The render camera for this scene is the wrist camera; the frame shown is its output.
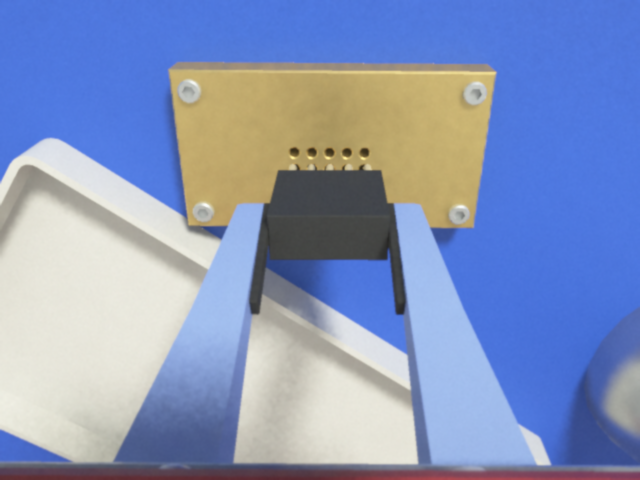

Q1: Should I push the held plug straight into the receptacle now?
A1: Yes. It's lined up and straight, so guide it straight in.
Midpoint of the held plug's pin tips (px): (330, 176)
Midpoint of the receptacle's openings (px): (329, 161)
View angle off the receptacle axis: 20.6 degrees
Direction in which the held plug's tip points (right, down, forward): [0.01, -0.48, 0.87]
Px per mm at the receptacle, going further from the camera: 3.2
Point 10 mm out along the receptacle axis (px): (329, 174)
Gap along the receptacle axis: 1.1 cm
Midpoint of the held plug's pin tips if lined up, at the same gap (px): (329, 175)
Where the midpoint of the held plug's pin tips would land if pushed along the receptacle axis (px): (330, 162)
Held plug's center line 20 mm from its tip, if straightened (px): (329, 207)
